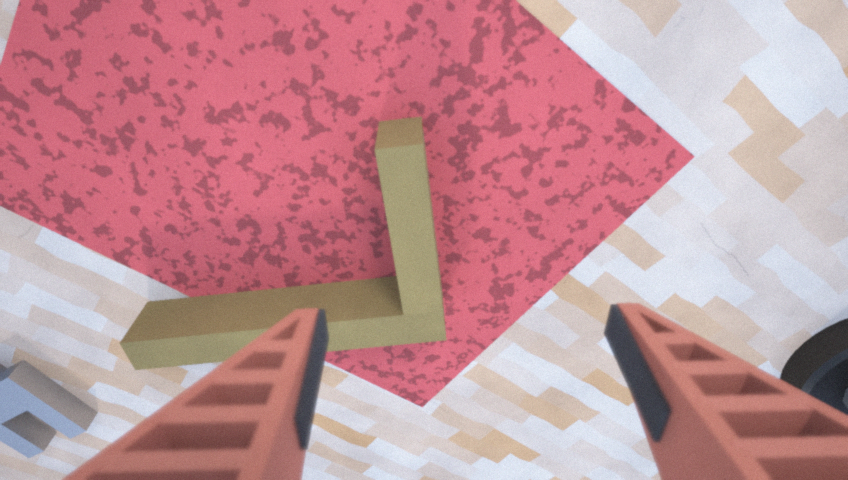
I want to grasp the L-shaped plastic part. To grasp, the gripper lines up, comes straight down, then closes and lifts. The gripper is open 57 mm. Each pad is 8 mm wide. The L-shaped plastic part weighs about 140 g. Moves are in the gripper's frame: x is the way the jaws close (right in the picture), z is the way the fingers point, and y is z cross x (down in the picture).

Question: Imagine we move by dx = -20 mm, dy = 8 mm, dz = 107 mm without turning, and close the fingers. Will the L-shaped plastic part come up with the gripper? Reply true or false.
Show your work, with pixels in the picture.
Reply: Open fingertips: (314, 152) and (462, 150)
Their height above the table: 39 mm
Way in: clear.
Between the pads: nothing. They close 6 mm short of it.
Answer: false

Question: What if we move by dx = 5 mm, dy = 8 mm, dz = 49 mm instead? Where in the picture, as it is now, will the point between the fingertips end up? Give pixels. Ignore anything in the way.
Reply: (469, 228)

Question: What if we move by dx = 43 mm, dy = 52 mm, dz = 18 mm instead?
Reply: (603, 412)

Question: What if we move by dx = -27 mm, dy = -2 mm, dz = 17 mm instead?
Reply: (342, 266)
